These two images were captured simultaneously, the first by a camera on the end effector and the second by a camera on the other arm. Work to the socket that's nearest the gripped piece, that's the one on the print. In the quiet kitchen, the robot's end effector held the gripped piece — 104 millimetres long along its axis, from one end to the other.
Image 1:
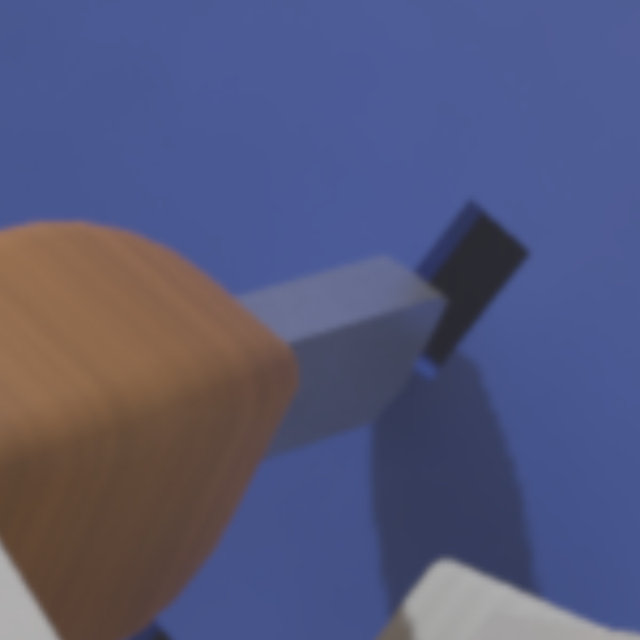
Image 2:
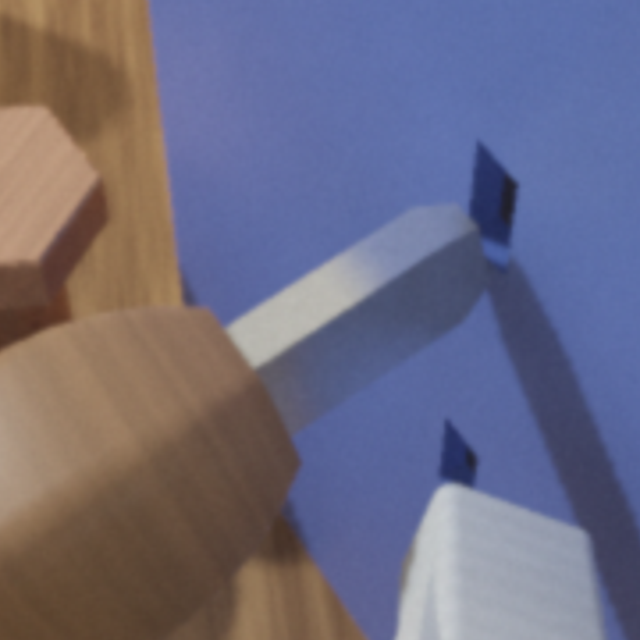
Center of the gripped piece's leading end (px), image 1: (407, 329)
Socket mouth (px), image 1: (449, 290)
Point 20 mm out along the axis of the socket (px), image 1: (296, 302)
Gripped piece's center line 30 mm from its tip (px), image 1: (119, 421)
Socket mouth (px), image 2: (491, 209)
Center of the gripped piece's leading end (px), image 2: (474, 243)
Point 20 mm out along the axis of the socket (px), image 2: (277, 319)
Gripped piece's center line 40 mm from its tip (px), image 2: (46, 523)
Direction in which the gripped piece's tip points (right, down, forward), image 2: [0.82, -0.52, 0.24]
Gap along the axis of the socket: 1.3 mm
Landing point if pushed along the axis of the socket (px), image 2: (486, 236)
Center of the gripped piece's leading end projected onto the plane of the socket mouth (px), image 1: (416, 329)
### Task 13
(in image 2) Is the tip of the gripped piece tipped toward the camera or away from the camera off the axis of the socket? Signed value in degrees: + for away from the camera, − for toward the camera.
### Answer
-10
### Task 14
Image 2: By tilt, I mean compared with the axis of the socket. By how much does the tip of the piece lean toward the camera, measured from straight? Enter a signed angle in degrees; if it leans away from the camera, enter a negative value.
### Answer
10°
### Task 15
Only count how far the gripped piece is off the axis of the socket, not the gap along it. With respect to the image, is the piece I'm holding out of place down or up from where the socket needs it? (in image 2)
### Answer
down
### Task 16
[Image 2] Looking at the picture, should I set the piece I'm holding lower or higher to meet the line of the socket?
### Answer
higher
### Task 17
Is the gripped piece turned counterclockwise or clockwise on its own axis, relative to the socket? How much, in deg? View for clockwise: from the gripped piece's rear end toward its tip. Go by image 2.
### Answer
Counterclockwise, 5°
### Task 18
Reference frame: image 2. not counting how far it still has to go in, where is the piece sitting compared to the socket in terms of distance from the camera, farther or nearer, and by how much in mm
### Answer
farther, 3.3 mm
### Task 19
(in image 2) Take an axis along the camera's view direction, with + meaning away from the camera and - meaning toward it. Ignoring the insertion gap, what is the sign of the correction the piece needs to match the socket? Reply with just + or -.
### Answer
-
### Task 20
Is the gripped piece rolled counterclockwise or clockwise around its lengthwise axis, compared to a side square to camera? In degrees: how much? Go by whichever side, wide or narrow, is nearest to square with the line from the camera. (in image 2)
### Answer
Counterclockwise, 33°
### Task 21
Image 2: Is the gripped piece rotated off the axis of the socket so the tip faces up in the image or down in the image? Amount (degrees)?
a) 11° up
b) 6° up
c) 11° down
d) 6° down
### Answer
b
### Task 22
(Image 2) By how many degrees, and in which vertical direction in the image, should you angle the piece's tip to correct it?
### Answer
6° down
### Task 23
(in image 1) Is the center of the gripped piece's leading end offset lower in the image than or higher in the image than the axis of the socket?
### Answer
Lower
